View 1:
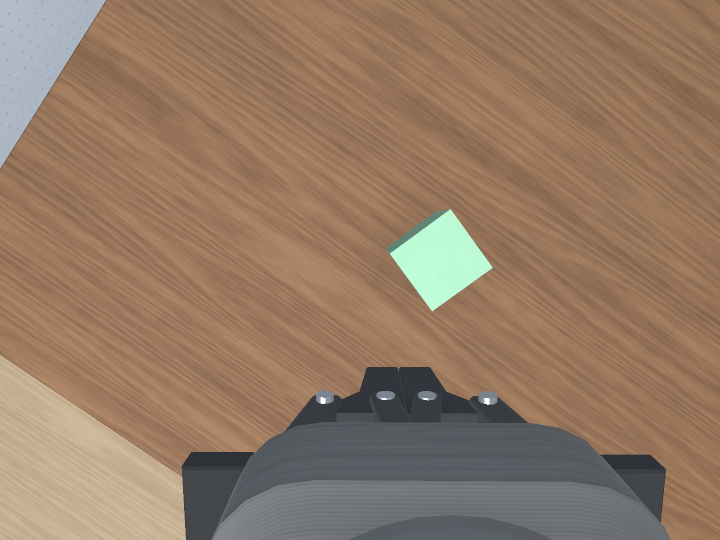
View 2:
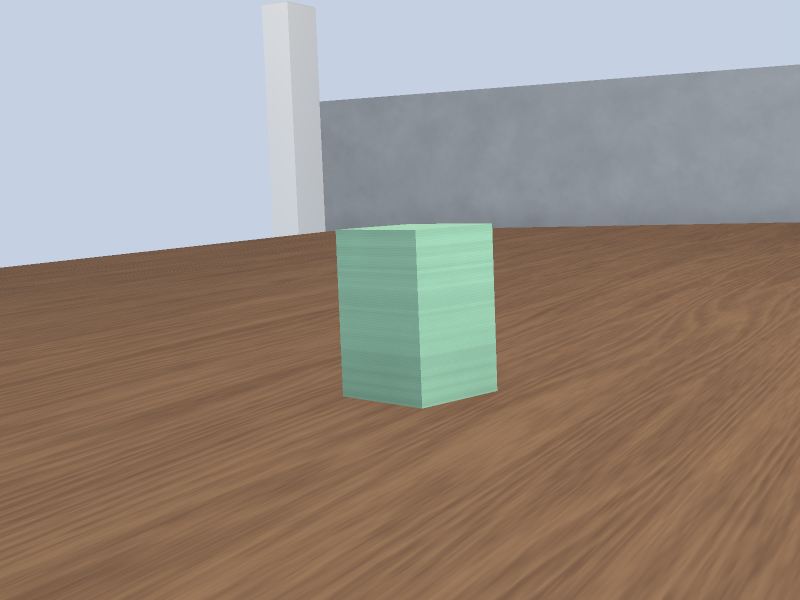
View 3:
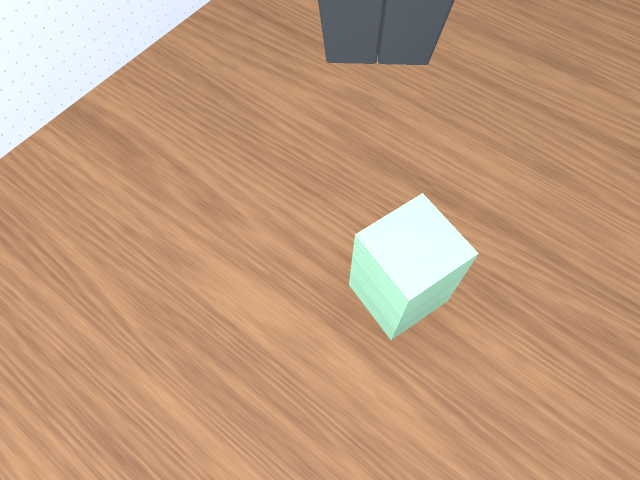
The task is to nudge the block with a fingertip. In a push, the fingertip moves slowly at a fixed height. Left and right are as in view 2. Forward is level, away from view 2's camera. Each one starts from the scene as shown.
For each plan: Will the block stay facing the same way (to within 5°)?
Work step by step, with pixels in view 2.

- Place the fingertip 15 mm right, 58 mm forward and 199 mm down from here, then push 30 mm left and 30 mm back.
Center of mass: (416, 310)
Path: (535, 350) to (467, 364)
Looking along the push, its line passes 14 mm left of the center of mass.
Pushing on the left turns it clockwise.
Answer: No

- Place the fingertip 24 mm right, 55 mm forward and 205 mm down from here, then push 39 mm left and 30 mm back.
Center of mass: (416, 310)
Path: (558, 366) to (469, 382)
Looking along the push, its line passes 16 mm left of the center of mass.
Pushing on the left turns it clockwise.
Answer: No

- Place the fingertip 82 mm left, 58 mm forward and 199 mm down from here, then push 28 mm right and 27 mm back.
Center of mass: (416, 310)
Path: (303, 360) to (369, 368)
Looking along the push, its line passes 13 mm right of the center of mass.
Pushing on the right turns it counterclockwise.
Answer: No
